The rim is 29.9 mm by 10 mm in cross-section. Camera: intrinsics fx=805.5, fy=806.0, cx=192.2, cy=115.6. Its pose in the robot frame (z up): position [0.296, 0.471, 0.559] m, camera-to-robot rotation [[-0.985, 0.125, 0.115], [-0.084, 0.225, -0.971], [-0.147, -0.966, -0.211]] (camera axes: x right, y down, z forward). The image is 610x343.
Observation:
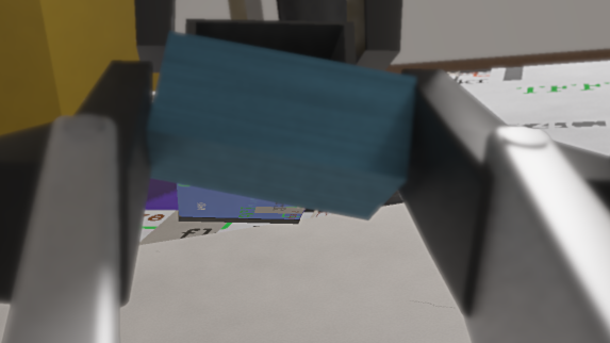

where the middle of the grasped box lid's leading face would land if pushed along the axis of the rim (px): (263, 160)

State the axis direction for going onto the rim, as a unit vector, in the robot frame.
[0.15, -0.83, -0.53]

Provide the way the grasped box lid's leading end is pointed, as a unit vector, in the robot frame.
[0.19, -0.81, -0.55]
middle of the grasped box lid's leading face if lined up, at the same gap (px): (271, 37)

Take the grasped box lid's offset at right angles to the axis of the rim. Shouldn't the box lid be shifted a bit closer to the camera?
No
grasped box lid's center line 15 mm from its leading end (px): (277, 120)
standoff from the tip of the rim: 3 mm
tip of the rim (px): (270, 45)

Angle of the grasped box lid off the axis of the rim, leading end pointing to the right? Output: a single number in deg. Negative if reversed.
-2

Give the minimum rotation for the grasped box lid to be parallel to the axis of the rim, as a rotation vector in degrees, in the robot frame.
[-2, 1, -2]

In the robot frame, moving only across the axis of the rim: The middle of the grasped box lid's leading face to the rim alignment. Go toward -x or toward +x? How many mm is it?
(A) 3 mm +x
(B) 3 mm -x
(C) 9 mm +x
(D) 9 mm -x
B
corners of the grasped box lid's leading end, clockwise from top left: (168, 92), (378, 132), (368, 221), (149, 178)

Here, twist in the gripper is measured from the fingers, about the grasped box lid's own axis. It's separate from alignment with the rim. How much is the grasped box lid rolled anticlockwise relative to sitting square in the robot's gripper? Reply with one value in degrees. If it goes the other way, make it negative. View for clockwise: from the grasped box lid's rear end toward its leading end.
-9

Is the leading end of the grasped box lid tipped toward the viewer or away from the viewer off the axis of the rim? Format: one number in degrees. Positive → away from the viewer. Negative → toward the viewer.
-2

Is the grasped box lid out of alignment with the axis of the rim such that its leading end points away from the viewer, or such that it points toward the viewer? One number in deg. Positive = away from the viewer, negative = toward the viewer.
-2
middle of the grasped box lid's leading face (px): (265, 154)

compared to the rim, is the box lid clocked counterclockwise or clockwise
clockwise
